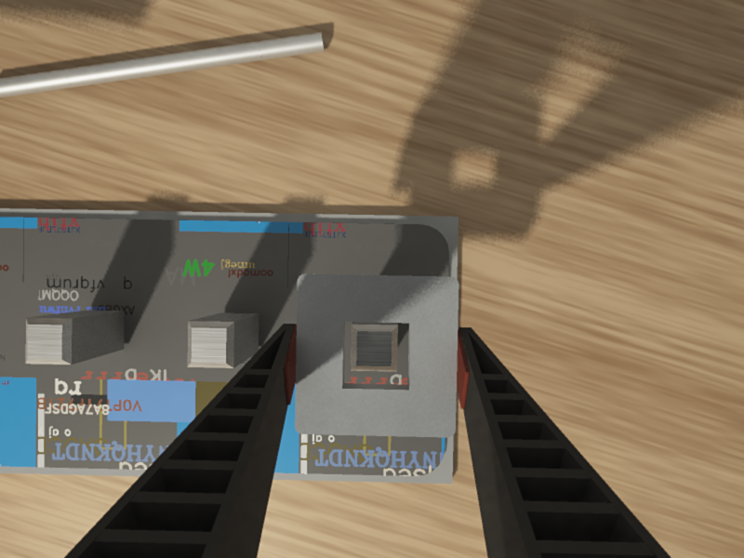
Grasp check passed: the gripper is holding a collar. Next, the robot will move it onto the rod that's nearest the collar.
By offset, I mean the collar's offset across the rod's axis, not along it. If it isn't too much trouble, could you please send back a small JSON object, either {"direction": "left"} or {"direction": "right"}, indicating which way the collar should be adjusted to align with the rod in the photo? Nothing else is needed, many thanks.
{"direction": "left"}
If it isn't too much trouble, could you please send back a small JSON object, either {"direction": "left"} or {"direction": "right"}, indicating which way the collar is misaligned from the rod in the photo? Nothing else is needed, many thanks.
{"direction": "right"}
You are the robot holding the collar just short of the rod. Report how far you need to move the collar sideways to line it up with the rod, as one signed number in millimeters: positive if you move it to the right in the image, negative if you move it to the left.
-0.8 mm
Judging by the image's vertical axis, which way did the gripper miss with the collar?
Up
